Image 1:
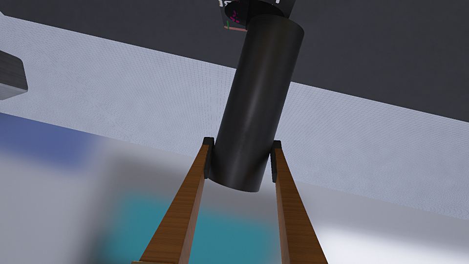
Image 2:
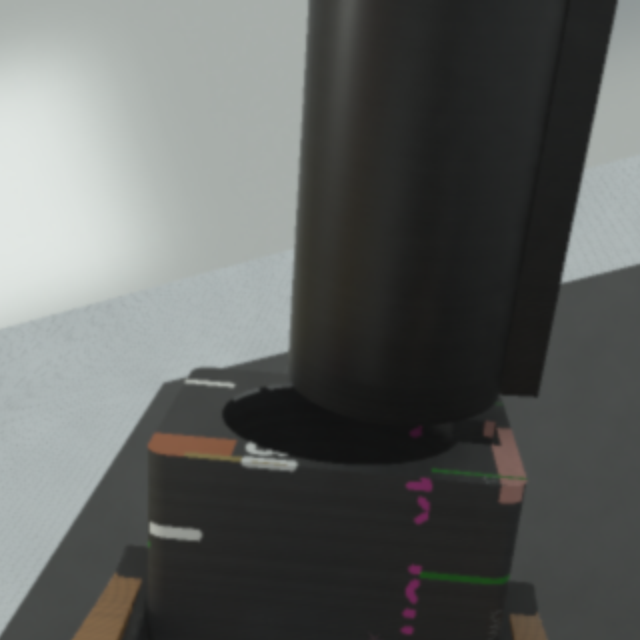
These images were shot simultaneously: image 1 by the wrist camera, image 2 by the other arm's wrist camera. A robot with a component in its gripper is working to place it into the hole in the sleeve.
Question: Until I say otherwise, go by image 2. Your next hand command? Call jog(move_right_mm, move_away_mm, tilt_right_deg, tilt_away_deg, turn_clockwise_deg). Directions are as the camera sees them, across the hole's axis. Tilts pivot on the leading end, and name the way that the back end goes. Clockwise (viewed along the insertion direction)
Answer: jog(-8.4, -17.1, 0, 7, 4)
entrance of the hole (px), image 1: (254,15)
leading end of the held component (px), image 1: (276,28)
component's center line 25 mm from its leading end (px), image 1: (266,62)
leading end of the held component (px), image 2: (393,376)
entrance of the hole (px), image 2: (341,419)
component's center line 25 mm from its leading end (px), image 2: (409,242)
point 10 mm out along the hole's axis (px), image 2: (347,362)
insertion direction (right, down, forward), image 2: [-0.08, 0.89, 0.44]
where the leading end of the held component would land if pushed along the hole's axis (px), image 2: (392,393)
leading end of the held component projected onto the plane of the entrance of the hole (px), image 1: (277,24)
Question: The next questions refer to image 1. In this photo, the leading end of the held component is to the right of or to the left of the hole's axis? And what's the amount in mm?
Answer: 16.9 mm right
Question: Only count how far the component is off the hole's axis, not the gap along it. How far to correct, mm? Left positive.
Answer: 16.9 mm
